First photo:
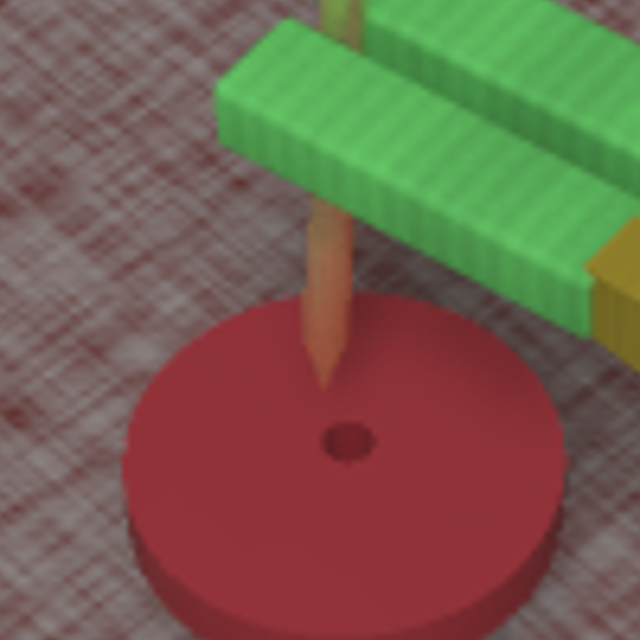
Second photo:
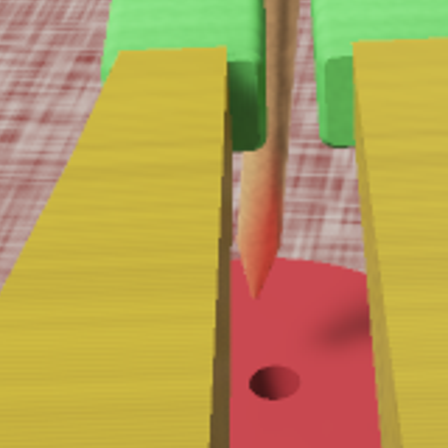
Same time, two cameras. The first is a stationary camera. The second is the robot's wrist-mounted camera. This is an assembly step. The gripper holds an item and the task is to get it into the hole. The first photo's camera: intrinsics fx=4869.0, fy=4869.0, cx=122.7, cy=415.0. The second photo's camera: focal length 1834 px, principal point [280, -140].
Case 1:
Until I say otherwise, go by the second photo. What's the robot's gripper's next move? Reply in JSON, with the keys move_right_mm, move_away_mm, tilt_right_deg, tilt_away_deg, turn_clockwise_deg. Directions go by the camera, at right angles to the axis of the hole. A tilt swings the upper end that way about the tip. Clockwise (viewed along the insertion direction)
{"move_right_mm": 1.4, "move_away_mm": -1.6, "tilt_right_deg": -6, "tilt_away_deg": 0, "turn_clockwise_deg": 0}
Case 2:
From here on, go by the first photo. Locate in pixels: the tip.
[323, 384]
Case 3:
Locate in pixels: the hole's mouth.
[348, 442]
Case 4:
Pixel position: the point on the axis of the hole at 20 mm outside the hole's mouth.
[343, 307]
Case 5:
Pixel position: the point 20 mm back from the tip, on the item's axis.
[331, 231]
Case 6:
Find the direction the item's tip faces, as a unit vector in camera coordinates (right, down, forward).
[-0.01, 0.70, 0.72]
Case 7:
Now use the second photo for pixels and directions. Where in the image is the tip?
[255, 296]
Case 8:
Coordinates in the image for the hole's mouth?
[274, 382]
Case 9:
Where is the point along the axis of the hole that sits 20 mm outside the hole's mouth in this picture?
[265, 210]
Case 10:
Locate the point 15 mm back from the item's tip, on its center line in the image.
[264, 164]
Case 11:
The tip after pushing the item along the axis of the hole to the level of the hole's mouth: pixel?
[259, 372]
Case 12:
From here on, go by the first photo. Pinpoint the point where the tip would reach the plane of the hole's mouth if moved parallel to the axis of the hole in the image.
[325, 444]
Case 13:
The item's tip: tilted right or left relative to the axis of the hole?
Left
